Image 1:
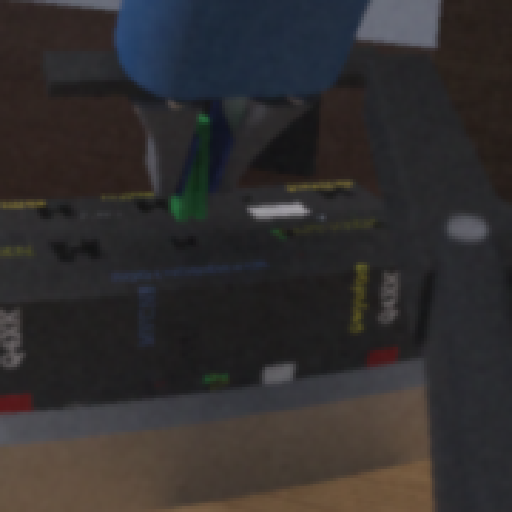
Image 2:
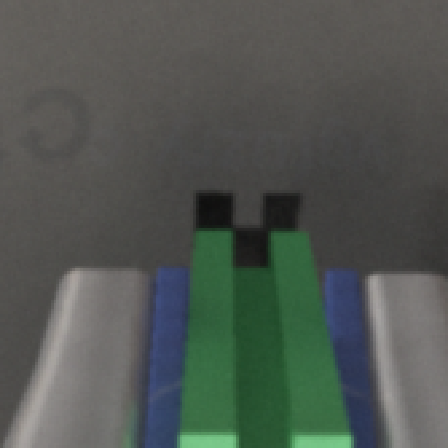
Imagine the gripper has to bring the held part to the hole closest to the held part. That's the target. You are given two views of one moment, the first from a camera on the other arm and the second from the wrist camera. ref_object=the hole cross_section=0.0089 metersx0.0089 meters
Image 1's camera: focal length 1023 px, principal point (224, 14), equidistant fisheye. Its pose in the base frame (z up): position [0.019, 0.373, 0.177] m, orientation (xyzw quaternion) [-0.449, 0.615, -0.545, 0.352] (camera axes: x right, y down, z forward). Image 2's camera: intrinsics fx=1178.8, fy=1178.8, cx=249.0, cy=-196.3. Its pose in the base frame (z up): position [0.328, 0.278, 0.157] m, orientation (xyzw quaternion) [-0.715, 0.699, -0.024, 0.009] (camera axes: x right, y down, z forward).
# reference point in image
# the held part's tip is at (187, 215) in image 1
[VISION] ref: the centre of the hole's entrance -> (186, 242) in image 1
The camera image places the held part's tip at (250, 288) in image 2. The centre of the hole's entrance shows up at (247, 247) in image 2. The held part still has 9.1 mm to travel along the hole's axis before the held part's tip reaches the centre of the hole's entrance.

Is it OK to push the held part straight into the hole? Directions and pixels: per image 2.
Yes. It's lined up and straight, so slide it straight in.
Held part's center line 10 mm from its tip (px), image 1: (189, 184)
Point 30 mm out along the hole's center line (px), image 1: (191, 149)
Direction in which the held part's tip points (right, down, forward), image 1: [-0.06, 0.98, 0.16]
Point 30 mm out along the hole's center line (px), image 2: (257, 421)
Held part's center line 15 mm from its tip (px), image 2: (255, 377)
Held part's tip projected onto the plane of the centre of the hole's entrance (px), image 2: (247, 247)
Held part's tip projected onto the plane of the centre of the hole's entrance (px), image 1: (186, 242)

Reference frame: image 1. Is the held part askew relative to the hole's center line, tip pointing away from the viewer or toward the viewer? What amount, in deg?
0°
